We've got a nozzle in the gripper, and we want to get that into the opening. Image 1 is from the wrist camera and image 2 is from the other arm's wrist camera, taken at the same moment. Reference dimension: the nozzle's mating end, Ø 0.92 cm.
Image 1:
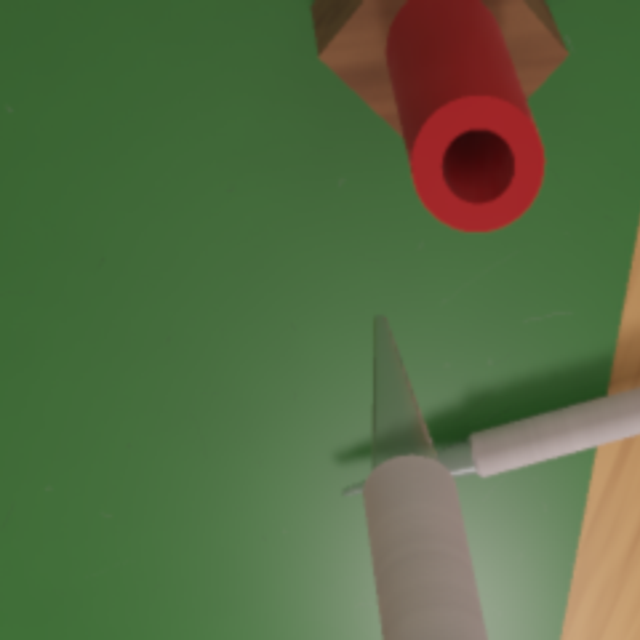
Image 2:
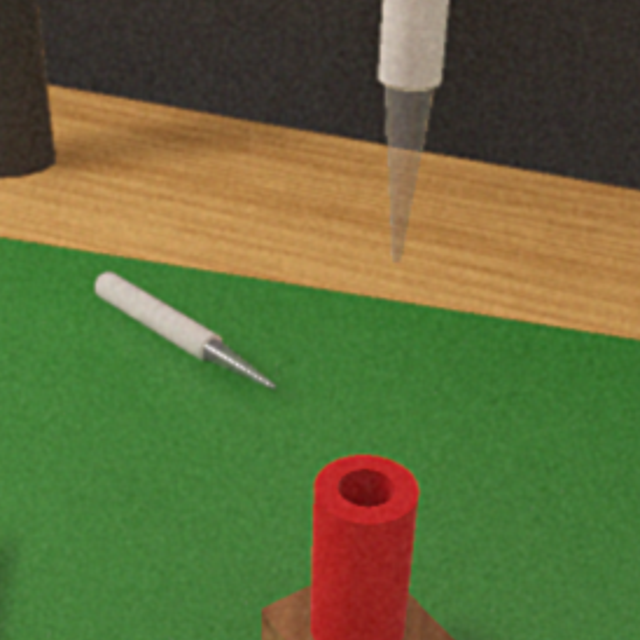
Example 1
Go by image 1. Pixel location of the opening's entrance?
(478, 167)
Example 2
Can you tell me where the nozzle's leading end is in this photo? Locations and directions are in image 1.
(380, 320)
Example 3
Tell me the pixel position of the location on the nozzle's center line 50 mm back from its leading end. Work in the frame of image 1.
(422, 565)
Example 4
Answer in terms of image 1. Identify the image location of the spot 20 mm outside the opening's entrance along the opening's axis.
(497, 231)
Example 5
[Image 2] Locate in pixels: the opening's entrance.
(366, 487)
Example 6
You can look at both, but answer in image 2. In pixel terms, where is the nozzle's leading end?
(396, 260)
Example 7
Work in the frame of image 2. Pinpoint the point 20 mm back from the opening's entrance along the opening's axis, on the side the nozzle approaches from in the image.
(371, 409)
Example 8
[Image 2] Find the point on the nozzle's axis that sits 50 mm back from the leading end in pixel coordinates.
(415, 6)
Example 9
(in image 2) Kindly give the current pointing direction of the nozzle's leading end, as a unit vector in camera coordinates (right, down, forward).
[-0.04, 0.86, 0.50]
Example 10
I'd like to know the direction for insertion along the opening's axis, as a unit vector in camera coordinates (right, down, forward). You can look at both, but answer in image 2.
[-0.04, 0.86, 0.50]
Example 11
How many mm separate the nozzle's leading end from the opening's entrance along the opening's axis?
43.6 mm
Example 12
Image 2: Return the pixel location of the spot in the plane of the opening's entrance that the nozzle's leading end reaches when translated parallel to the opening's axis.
(383, 432)
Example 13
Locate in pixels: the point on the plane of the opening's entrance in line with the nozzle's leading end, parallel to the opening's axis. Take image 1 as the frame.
(353, 165)
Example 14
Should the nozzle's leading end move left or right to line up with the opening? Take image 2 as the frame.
left
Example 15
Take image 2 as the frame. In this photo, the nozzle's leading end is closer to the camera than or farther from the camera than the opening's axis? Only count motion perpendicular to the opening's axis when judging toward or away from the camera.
farther
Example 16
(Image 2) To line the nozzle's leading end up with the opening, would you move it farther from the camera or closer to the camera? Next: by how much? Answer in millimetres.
closer, 20.2 mm
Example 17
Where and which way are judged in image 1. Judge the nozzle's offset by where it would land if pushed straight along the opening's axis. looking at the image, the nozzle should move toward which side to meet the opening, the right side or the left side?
the right side
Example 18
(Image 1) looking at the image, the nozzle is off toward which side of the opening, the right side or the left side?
the left side
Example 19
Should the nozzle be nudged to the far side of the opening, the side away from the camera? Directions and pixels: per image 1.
Yes
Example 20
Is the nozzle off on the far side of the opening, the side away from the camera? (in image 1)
No
